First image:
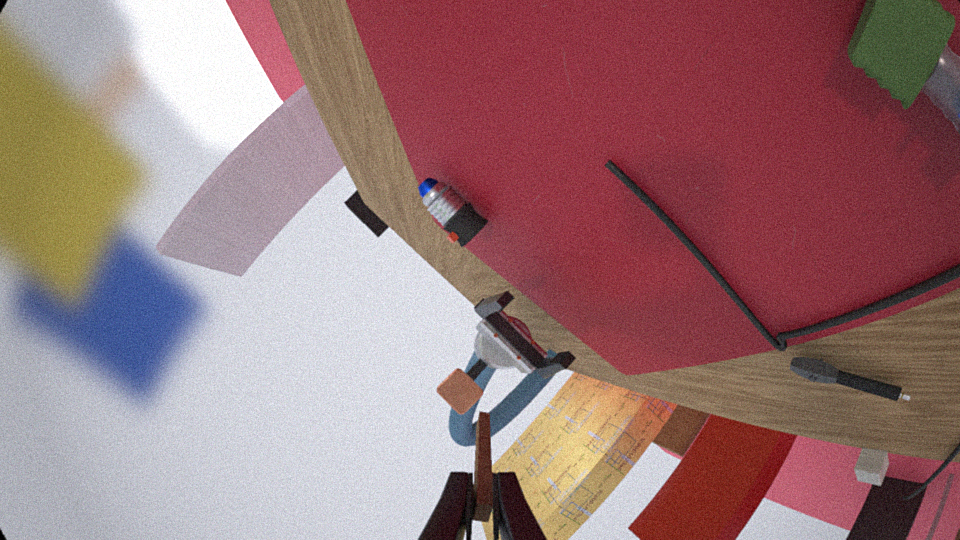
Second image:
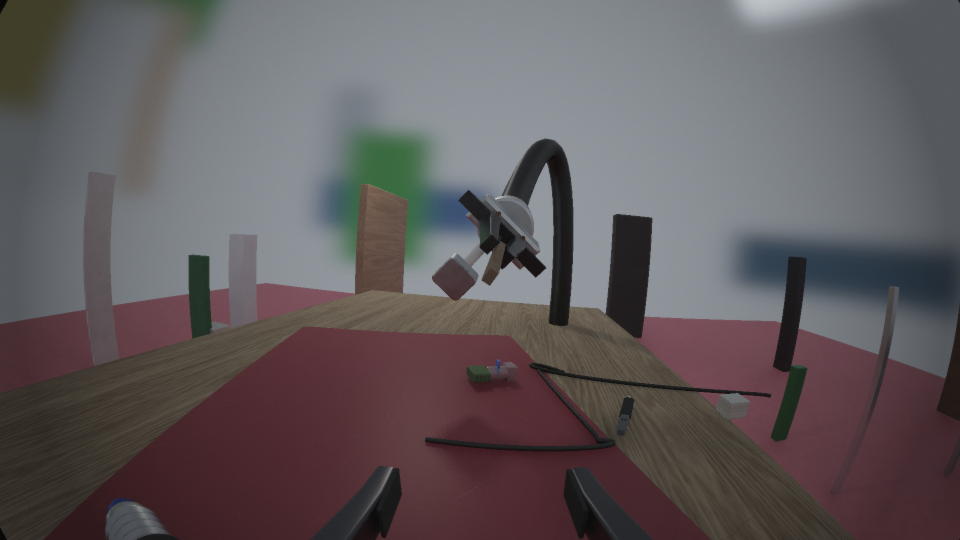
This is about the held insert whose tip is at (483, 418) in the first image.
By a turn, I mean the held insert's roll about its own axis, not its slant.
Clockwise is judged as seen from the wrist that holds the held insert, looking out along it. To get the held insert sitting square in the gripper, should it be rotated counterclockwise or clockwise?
counterclockwise
